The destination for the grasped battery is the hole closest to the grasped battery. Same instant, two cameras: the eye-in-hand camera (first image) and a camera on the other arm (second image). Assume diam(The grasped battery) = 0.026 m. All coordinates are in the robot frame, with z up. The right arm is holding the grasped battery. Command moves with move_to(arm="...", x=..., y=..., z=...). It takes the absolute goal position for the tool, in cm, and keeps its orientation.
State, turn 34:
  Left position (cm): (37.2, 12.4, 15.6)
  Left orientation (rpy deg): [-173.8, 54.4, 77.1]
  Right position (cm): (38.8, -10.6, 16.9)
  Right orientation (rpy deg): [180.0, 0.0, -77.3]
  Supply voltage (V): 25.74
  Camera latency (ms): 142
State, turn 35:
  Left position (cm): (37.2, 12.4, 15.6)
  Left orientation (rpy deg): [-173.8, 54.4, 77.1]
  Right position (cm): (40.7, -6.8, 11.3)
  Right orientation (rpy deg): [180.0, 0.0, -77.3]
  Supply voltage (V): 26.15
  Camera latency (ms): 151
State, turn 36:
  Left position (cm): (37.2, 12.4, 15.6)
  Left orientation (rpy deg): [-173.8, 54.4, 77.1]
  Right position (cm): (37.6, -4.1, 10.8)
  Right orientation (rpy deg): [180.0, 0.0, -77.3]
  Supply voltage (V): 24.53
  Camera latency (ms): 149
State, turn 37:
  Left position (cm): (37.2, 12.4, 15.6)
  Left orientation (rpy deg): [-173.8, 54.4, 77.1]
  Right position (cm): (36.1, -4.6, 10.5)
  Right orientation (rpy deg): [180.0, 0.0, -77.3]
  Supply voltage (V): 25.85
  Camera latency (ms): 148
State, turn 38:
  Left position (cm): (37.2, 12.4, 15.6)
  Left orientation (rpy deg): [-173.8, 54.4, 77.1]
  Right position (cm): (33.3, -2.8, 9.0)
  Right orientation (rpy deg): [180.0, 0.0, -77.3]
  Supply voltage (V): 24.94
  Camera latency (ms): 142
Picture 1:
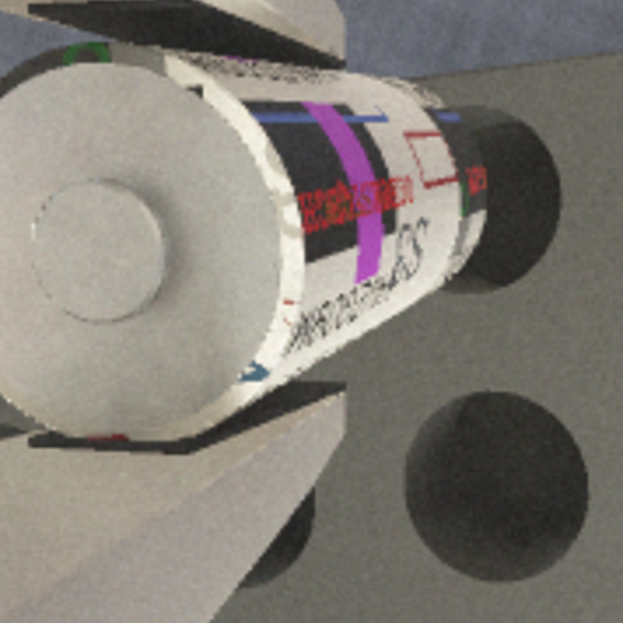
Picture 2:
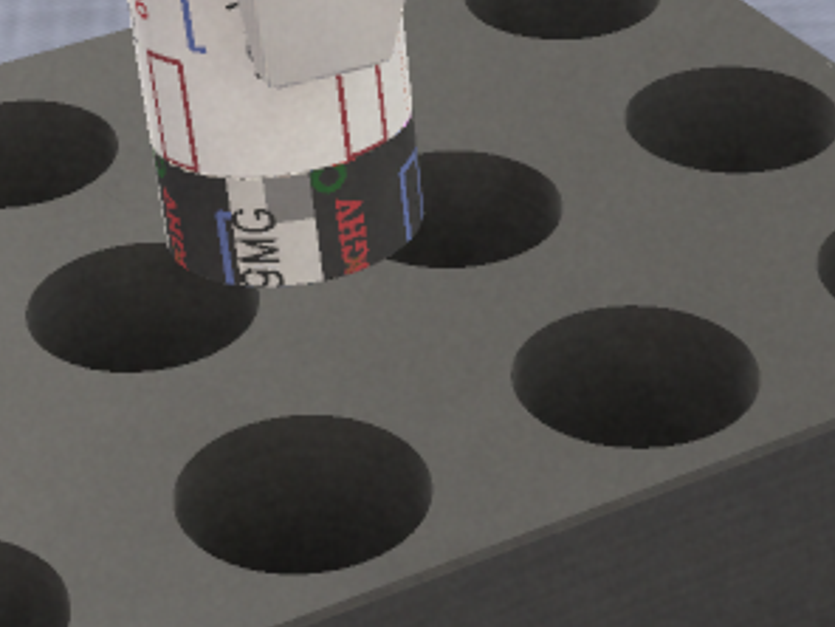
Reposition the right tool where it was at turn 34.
move_to(arm="right", x=38.8, y=-10.6, z=16.9)
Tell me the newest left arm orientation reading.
[-173.8, 54.4, 77.1]
